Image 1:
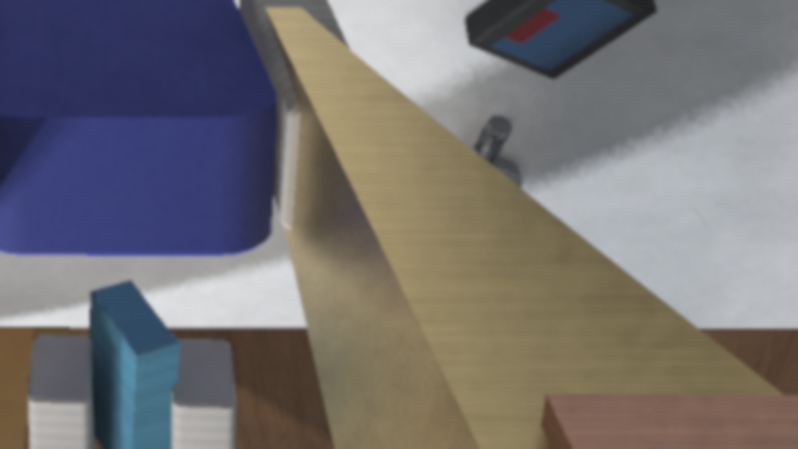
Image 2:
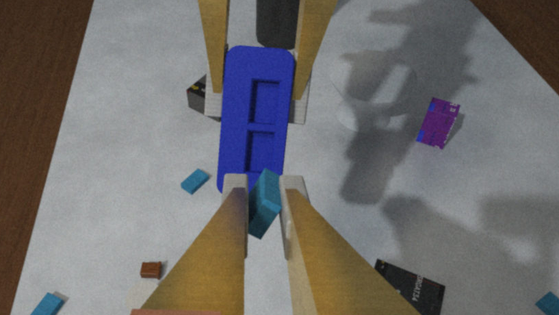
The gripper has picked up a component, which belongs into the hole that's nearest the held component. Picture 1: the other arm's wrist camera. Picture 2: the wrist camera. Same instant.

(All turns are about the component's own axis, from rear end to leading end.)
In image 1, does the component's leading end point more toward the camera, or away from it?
toward
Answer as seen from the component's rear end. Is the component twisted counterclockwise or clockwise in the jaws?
clockwise
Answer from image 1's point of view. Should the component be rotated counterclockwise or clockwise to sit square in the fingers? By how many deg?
28 degrees clockwise
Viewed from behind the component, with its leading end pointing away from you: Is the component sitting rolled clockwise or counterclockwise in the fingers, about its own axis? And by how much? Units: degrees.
28 degrees clockwise
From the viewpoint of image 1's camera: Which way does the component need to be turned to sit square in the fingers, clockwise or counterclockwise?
clockwise
